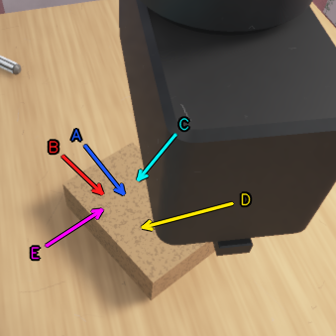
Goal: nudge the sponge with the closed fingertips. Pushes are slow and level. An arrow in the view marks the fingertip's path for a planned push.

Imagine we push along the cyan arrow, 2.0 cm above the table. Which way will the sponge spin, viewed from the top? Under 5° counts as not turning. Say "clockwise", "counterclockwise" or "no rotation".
counterclockwise

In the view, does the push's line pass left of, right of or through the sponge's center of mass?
Left of it

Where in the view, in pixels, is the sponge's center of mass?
[140, 215]

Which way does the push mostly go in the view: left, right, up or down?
down

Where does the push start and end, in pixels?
From [175, 134] to [138, 179]
